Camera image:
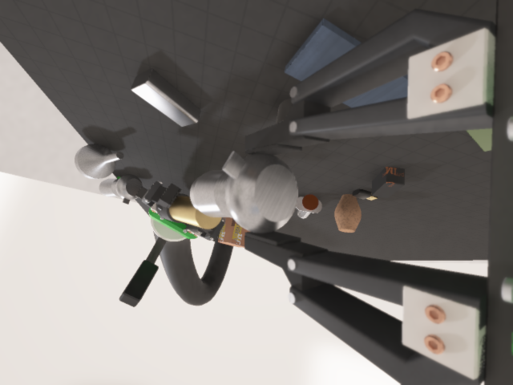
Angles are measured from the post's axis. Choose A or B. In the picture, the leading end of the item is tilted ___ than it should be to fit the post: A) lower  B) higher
A

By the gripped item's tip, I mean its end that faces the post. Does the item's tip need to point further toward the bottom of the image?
No

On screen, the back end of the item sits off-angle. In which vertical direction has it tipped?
Up

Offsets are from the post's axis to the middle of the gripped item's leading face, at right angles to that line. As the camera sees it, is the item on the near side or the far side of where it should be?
the near side

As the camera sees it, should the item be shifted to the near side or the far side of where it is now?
the far side

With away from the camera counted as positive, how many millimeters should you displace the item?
4.0 mm

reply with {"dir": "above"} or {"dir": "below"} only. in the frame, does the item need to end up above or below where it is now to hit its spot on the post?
{"dir": "below"}

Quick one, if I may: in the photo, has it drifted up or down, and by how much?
Up, 16.4 mm
